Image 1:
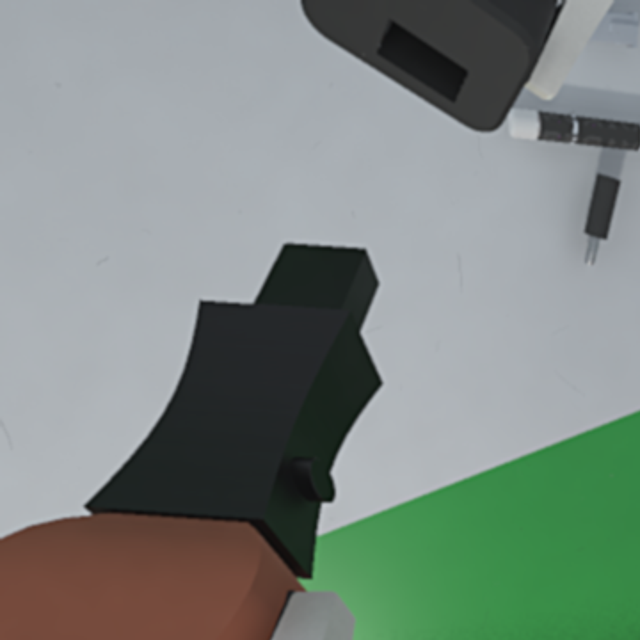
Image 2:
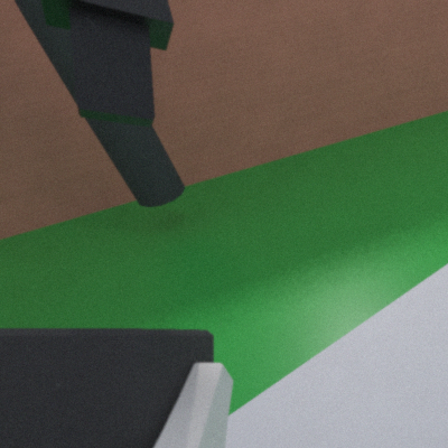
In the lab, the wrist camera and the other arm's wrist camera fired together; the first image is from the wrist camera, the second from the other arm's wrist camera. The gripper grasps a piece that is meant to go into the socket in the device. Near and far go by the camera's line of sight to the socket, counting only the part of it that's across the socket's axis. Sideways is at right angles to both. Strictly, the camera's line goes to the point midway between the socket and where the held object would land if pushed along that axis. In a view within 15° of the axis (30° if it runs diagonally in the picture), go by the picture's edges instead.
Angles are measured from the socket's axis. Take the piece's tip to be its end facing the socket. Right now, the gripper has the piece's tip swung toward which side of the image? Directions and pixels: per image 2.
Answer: Right
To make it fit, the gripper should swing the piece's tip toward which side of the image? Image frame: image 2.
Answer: Left
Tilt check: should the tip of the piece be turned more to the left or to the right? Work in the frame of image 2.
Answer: left
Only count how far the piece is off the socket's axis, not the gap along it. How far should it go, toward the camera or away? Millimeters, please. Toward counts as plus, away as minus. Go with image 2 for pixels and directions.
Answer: +5.0 mm
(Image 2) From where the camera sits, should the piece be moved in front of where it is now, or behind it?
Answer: in front
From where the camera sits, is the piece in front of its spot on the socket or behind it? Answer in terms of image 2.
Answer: behind
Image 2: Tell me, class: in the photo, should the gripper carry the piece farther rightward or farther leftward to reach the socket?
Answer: It should carry it farther leftward.
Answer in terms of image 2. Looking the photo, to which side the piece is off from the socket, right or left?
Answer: Right
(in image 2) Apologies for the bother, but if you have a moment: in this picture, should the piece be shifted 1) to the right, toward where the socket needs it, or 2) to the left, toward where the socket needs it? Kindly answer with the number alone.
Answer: 2
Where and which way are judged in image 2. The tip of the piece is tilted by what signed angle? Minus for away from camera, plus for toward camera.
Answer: -6°
